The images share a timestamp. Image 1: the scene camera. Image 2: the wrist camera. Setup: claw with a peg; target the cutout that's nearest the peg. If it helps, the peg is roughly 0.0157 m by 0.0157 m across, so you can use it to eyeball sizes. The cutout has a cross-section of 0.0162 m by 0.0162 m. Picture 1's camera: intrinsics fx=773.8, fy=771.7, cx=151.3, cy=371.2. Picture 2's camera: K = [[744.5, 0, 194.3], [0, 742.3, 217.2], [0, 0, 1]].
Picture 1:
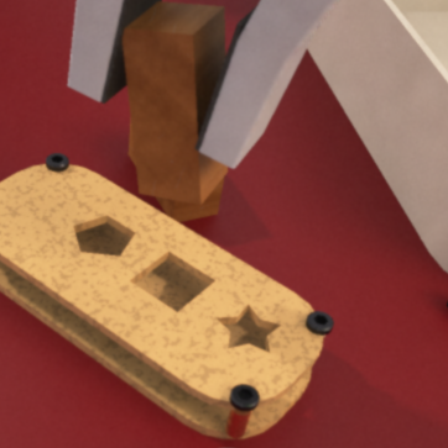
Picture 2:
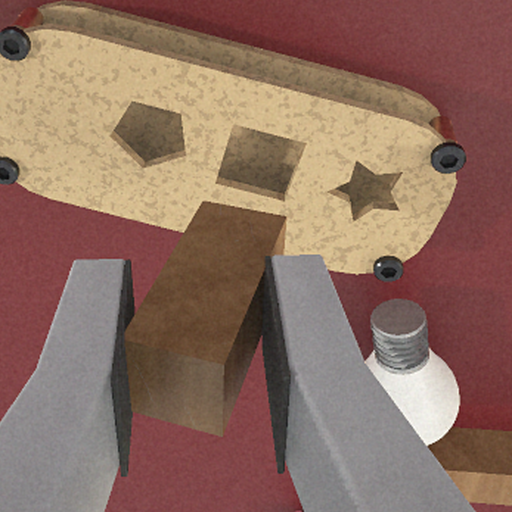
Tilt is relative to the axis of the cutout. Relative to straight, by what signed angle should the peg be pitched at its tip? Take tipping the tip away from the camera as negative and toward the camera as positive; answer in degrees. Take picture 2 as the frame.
+1.8°
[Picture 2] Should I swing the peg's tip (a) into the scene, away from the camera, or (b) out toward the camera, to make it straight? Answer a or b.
b
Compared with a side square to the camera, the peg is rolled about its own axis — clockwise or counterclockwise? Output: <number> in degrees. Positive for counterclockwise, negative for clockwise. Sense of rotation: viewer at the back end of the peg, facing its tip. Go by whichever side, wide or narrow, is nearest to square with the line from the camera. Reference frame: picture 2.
18.3
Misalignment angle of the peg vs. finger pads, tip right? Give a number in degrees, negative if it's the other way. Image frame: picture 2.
19.8
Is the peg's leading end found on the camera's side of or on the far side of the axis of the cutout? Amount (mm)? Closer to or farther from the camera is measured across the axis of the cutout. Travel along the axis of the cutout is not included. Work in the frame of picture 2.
2.0 mm to the camera's side
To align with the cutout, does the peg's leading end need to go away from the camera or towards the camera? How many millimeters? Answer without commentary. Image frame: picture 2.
2.0 mm away
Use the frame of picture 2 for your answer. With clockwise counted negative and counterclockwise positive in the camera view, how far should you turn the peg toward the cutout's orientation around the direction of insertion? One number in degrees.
-13.6°
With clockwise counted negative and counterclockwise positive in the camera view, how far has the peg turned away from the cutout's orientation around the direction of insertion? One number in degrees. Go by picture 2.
+13.6°
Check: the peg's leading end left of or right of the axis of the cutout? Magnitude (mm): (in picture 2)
1.5 mm left
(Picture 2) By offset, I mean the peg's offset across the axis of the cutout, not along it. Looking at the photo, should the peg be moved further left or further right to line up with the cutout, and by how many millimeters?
Further right, 1.5 mm
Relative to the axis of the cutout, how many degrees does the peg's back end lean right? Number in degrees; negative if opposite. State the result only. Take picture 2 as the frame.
-11.9
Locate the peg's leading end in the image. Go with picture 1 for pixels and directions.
(184, 182)
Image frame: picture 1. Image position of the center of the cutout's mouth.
(172, 280)
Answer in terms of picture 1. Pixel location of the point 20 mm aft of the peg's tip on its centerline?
(178, 100)
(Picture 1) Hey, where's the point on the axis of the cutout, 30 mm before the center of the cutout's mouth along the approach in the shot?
(185, 187)
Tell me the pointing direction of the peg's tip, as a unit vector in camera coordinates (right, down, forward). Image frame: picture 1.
[0.09, 0.73, 0.68]
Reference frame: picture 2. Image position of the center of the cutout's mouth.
(259, 163)
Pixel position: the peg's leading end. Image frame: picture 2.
(243, 242)
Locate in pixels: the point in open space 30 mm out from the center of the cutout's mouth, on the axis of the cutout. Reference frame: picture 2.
(250, 253)
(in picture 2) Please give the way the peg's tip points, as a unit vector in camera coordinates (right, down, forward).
[0.33, -0.56, 0.76]
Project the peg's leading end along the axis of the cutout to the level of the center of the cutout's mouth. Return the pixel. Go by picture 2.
(253, 155)
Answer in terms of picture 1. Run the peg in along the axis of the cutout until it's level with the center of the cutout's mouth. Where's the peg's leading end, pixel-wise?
(171, 273)
